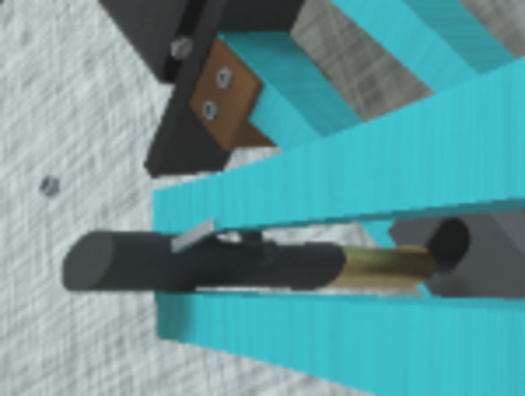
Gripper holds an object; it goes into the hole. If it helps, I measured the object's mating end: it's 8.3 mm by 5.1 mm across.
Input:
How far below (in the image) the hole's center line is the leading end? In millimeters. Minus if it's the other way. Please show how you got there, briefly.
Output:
Leading end at (413, 268), hole at (445, 247)
Gap along the axis ≈ 5.7 mm
Pushed straight in, it lands at (446, 267)
Its miss has a component of 20.4 px down in the image
Scale that way ≈ 6.82 px/mm
Offset = 20.4 / 6.82 = 3.0 mm
Final answer: 3.0
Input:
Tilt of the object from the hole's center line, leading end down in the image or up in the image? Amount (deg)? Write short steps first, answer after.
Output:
Leading end at (413, 268)
50 mm back along its center line: (105, 262)
If it were straight, that would be at (92, 278)
The difference has a component of 16.2 px up in the image
At about 7.87 px/mm, that's 16.2 / 7.87 = 2.1 mm
Its tail end leans asin(2.1 / 50) = 2° that way, so its leading end points down in the image
Final answer: 2° down
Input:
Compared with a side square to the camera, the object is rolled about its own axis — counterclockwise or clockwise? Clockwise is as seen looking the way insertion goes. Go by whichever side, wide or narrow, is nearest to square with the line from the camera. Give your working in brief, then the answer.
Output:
Across its leading end, its midline runs from (410, 252) to (417, 285)
Square to the camera, that would run from (414, 252) to (413, 285)
So it's rolled about 16° counterclockwise
Final answer: Counterclockwise
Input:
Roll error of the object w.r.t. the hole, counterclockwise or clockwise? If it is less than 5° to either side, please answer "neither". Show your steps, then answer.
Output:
Across its leading end, its midline runs from (410, 252) to (417, 285)
Matched to the hole, that would run from (404, 256) to (422, 281)
So it's rolled about 28° clockwise
Final answer: Clockwise
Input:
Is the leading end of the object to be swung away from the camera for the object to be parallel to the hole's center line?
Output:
No
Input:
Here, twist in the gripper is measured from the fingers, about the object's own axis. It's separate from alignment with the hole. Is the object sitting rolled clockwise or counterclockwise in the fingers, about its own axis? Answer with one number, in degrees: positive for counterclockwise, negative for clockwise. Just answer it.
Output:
15
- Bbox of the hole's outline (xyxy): [423, 218, 468, 276]
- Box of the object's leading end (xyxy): [393, 249, 435, 288]
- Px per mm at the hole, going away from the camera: 5.2
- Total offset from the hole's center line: 3.0 mm
